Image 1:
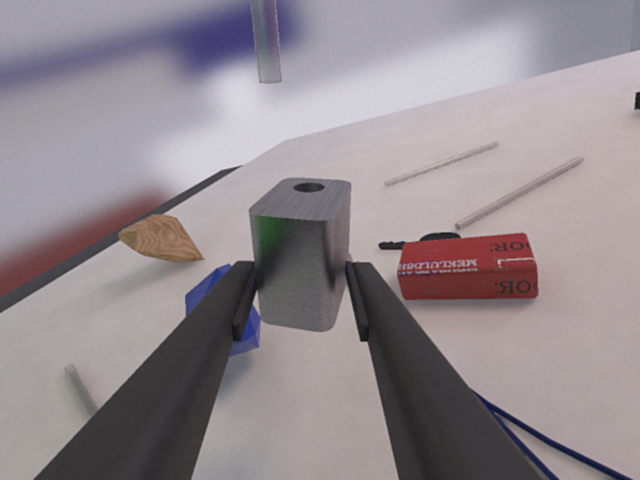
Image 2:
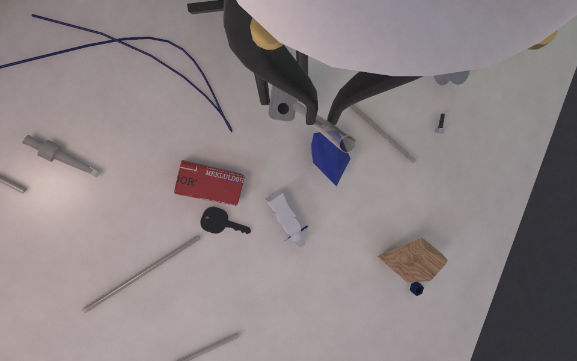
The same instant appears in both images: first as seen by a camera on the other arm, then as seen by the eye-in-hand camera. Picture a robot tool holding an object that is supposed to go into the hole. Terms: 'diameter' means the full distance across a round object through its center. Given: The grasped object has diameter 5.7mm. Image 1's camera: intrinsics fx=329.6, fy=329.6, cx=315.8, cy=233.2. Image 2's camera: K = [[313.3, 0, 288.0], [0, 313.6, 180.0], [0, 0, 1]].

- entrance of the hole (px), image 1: [309, 187]
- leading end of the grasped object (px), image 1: [270, 81]
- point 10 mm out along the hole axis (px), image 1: [308, 151]
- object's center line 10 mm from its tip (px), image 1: [266, 36]
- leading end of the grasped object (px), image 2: [296, 106]
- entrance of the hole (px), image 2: [283, 108]
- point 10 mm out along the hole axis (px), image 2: [283, 107]
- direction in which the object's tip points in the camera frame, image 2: [-0.10, -0.32, 0.94]
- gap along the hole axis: 26.8 mm
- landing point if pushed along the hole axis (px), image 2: [294, 108]
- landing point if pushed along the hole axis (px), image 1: [277, 186]
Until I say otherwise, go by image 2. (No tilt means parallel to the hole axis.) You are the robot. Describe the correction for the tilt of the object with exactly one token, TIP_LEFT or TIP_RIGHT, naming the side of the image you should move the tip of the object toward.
TIP_RIGHT
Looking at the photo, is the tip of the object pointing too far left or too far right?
It's pointing too far left.
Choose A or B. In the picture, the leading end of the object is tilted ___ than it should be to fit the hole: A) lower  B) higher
B
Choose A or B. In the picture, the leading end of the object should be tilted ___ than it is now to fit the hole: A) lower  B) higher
A
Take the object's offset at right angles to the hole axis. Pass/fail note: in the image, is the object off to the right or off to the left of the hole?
Off to the right
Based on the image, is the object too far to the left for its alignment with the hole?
No
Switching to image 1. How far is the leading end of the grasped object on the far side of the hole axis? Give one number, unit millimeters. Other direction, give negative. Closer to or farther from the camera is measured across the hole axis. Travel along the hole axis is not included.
+1.3
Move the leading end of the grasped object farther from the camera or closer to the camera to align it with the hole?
closer
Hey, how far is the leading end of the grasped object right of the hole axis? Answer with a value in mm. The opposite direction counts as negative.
-8.8
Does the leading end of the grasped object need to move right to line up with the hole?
yes
